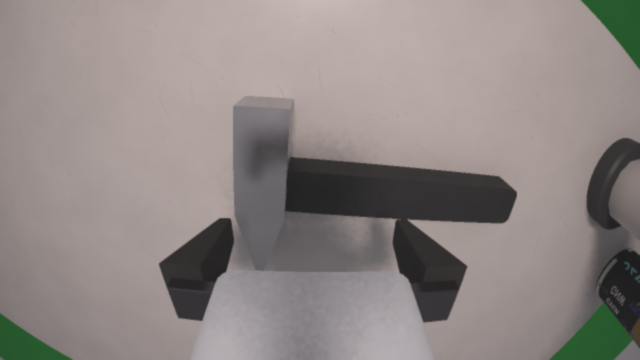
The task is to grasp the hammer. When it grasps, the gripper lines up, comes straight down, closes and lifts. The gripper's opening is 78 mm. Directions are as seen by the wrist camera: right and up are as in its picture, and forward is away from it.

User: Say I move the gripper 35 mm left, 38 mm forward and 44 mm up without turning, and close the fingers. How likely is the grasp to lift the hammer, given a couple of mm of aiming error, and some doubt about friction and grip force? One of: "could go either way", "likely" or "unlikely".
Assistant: likely

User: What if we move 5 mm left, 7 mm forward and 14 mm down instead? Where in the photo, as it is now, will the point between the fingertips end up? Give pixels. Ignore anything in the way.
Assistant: [304, 256]

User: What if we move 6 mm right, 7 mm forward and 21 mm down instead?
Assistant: [324, 271]

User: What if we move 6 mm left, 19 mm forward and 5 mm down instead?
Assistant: [303, 235]

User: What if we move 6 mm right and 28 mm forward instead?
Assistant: [324, 223]

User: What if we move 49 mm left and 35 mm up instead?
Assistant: [213, 158]

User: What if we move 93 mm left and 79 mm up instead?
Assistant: [144, 79]

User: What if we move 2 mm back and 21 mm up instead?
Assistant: [313, 187]

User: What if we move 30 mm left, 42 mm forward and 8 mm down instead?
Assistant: [265, 233]
